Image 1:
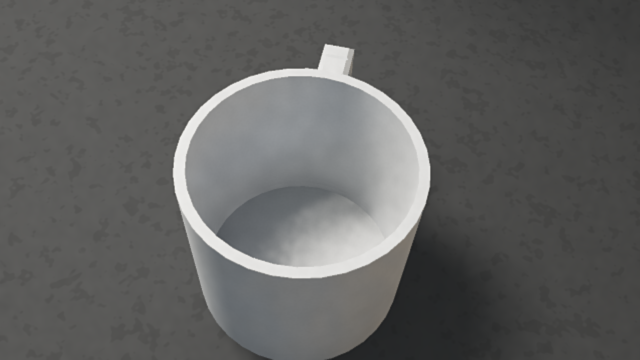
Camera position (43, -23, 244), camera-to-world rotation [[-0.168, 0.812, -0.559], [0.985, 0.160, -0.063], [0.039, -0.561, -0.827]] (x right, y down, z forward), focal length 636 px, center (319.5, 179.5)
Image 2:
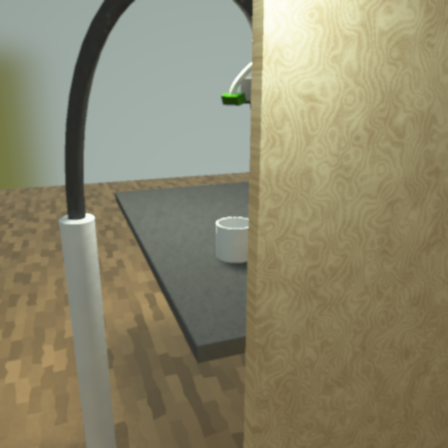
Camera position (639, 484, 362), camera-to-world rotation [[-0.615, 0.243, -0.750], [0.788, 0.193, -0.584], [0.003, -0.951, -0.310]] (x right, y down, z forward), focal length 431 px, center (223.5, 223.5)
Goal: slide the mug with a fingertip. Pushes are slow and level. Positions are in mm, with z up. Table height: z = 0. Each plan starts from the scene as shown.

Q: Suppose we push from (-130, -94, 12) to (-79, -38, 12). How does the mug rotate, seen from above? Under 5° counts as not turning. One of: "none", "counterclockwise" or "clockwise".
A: none

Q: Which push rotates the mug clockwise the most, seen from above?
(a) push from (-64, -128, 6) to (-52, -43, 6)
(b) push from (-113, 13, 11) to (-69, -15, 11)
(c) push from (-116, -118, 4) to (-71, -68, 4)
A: (b)

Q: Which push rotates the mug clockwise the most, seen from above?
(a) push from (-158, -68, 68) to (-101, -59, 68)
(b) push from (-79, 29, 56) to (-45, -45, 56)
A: (b)
